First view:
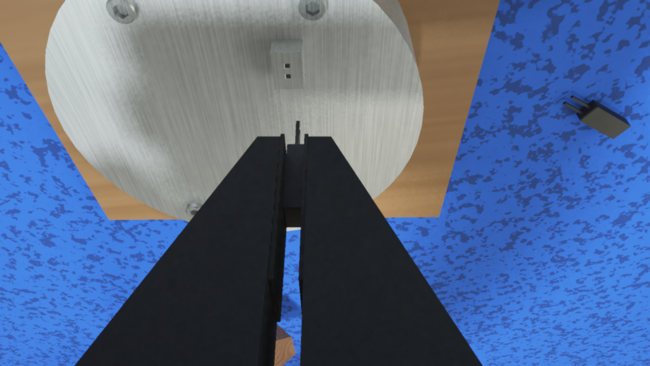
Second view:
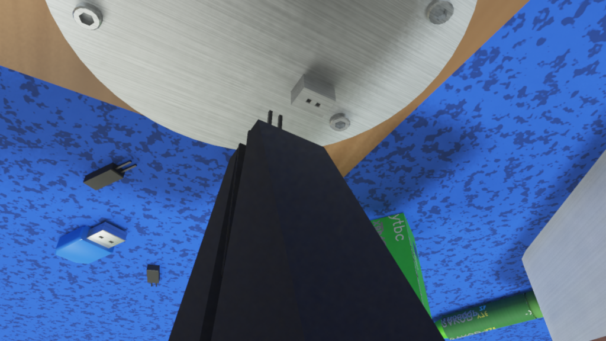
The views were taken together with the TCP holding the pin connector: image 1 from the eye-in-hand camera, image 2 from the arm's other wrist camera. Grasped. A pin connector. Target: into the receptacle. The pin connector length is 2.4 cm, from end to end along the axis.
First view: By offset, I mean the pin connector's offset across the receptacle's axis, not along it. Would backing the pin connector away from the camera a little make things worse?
Yes

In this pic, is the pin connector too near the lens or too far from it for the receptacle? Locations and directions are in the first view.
Too far

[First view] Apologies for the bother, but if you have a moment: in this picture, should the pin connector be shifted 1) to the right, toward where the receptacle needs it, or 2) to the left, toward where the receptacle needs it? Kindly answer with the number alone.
2

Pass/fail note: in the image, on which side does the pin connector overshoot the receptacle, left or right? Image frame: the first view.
Right

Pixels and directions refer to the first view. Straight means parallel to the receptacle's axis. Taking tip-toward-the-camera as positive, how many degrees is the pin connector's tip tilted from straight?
2 degrees

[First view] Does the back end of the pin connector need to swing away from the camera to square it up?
No

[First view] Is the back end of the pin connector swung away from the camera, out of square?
Yes
